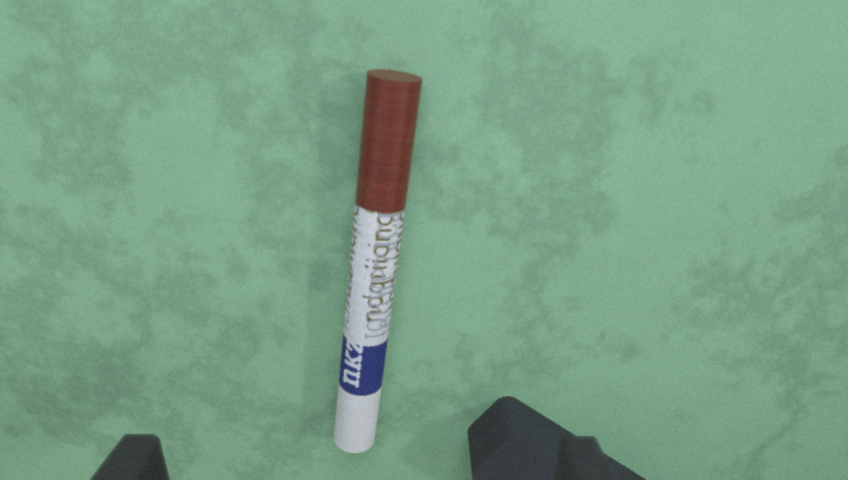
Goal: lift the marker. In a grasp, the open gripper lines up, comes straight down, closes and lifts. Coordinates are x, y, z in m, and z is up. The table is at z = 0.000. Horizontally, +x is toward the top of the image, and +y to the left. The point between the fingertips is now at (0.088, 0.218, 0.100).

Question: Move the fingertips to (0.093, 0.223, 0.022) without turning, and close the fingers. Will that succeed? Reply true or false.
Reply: false

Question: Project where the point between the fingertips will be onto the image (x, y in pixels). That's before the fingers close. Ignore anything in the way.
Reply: (368, 260)
